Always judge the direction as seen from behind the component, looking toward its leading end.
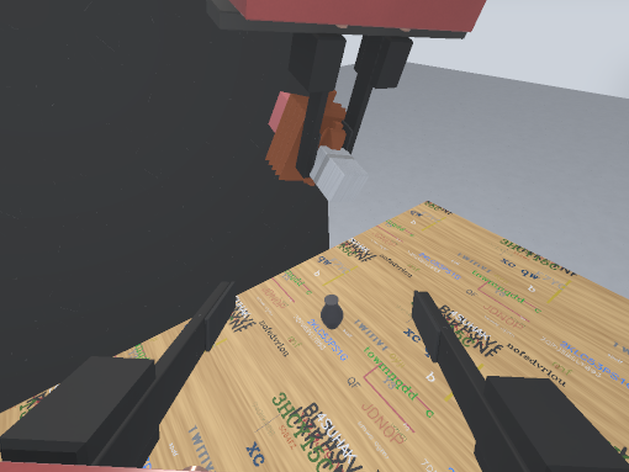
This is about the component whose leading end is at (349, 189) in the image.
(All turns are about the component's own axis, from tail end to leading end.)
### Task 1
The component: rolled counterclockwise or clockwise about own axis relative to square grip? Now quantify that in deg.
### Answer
counterclockwise, 14°
